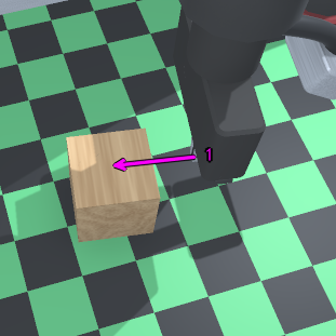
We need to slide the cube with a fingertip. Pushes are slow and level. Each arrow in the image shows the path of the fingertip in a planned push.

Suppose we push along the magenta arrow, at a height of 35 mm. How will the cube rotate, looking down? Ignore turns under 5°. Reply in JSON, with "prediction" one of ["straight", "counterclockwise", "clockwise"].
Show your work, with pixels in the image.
The push goes from (194, 157) to (115, 165).
In the image, it goes mostly left.
The center of mass is at (111, 186).
The push's line passes above the center of mass.
Pushing left, above the center of mass, turns it counterclockwise.
Answer: {"prediction": "counterclockwise"}
